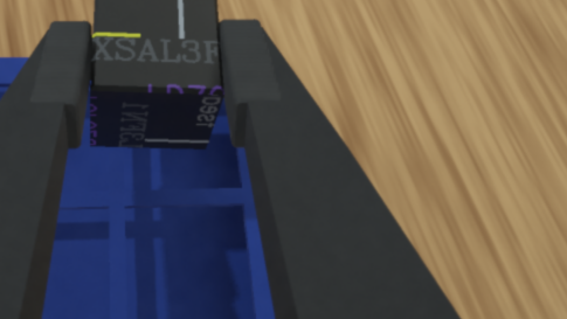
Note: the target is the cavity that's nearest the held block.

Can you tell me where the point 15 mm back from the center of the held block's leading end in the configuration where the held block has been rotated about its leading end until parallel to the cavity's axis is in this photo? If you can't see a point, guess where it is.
(150, 70)
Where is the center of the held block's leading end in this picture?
(147, 98)
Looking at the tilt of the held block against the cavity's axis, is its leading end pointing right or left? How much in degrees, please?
1° left
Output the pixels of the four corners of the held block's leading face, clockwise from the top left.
(97, 52), (196, 55), (201, 147), (93, 144)
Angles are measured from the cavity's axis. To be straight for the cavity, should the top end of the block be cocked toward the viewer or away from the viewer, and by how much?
Toward the viewer, 5°
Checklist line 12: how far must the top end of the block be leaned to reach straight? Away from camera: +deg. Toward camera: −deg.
-5°
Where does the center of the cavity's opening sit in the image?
(179, 132)
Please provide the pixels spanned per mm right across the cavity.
3.9
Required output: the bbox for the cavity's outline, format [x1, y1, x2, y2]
[122, 80, 242, 190]
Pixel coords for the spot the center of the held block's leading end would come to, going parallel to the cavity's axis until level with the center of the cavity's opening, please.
(144, 127)
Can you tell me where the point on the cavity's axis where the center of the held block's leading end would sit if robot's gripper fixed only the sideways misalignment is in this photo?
(187, 104)
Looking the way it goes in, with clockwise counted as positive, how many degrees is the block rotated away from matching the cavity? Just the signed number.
+2
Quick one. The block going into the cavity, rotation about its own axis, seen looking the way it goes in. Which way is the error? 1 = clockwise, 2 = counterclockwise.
1
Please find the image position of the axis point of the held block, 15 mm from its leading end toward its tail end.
(152, 65)
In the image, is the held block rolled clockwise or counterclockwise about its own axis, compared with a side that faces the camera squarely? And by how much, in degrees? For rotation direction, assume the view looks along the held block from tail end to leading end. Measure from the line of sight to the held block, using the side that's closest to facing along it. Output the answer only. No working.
8° counterclockwise
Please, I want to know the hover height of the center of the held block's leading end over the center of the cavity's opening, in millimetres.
19.4
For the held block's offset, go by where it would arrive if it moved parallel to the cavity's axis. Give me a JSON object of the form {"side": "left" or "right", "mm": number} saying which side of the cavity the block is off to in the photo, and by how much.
{"side": "left", "mm": 9.4}
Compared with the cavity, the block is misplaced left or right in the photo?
Left
